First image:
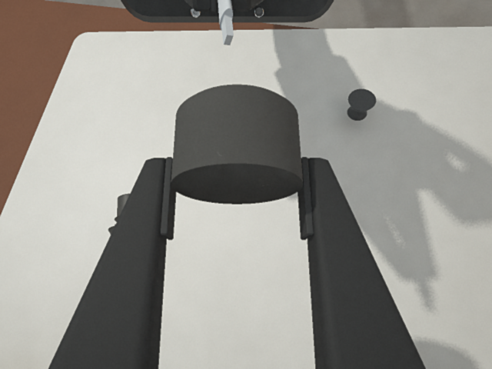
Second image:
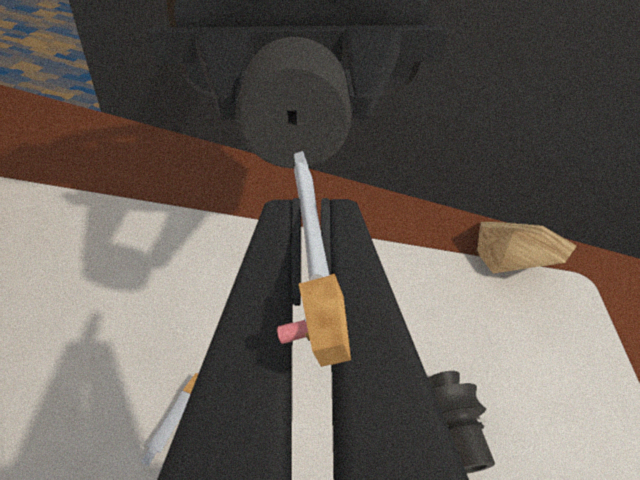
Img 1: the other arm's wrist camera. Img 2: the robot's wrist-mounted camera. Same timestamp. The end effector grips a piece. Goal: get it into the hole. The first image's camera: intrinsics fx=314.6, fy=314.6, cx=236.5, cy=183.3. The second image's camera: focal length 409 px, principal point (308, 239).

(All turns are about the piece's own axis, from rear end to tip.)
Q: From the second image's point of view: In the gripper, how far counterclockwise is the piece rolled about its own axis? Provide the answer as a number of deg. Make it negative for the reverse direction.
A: 16
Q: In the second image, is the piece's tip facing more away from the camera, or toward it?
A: Away
